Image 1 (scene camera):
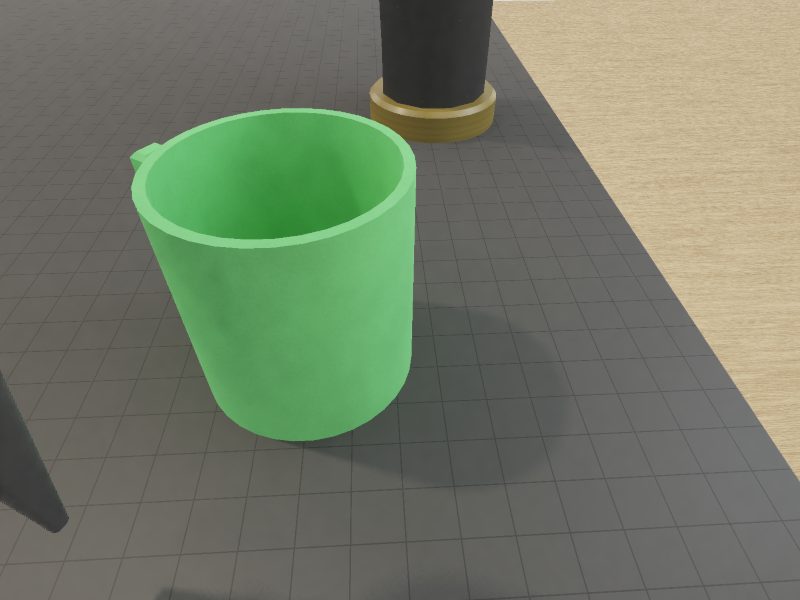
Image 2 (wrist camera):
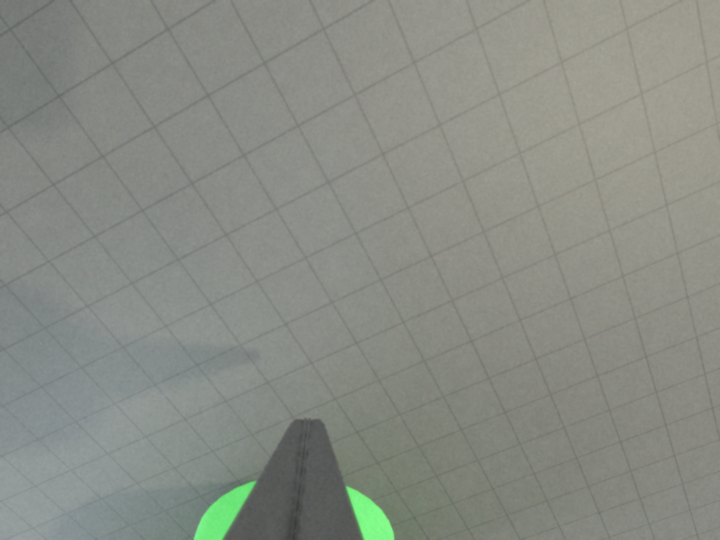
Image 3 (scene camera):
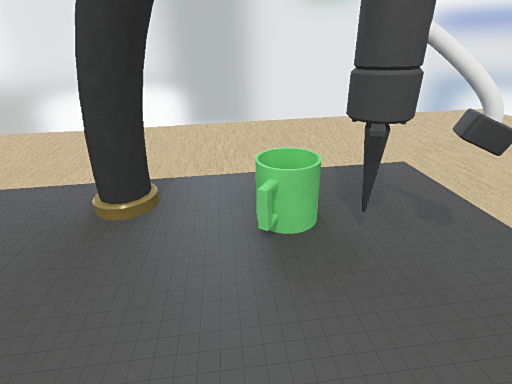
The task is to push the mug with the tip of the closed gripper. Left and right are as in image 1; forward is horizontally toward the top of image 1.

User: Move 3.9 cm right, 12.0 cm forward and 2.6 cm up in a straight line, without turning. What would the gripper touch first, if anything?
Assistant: The mug
